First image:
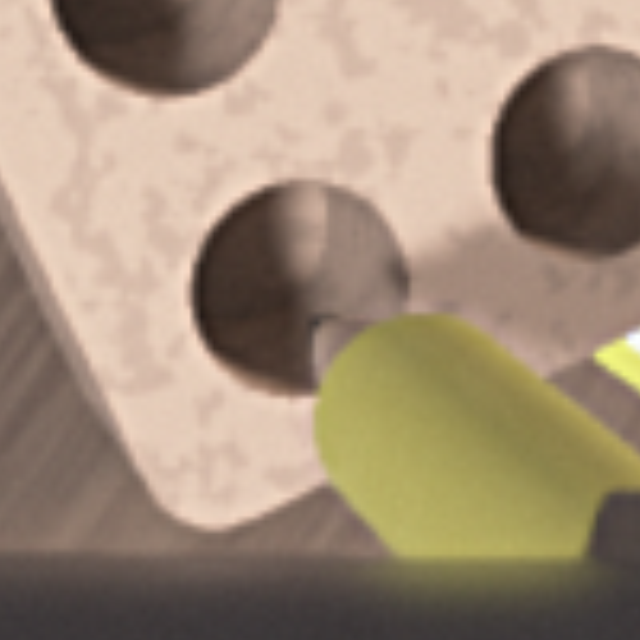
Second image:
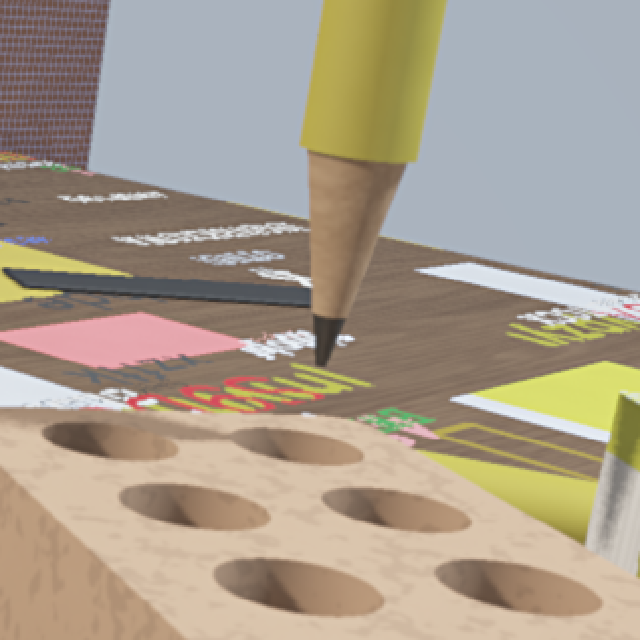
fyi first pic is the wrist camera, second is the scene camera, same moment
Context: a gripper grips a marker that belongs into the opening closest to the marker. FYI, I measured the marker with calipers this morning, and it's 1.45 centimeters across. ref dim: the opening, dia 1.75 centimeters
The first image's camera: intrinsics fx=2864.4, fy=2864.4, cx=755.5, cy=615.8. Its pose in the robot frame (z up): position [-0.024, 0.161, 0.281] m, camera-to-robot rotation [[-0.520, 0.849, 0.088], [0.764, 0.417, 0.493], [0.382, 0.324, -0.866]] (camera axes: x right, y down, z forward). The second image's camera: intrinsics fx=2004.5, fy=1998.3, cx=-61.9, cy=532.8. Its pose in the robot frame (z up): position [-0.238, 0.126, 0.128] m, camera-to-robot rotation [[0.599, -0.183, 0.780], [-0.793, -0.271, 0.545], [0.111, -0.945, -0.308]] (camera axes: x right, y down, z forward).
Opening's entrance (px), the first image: [300, 290]
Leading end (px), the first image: [318, 322]
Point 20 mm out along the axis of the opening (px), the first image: [368, 352]
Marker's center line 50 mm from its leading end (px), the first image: [526, 519]
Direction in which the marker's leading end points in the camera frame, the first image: [-0.38, -0.32, 0.87]
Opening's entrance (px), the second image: [295, 445]
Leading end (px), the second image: [320, 366]
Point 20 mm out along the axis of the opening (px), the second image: [322, 294]
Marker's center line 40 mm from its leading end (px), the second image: [376, 46]
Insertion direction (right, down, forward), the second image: [-0.11, 0.94, 0.31]
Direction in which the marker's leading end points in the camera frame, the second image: [-0.11, 0.94, 0.31]
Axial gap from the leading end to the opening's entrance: 10.8 mm
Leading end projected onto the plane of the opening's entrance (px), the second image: [306, 447]
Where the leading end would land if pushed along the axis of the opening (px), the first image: [283, 290]
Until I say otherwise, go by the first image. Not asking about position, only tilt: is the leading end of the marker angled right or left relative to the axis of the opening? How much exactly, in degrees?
0.0 degrees
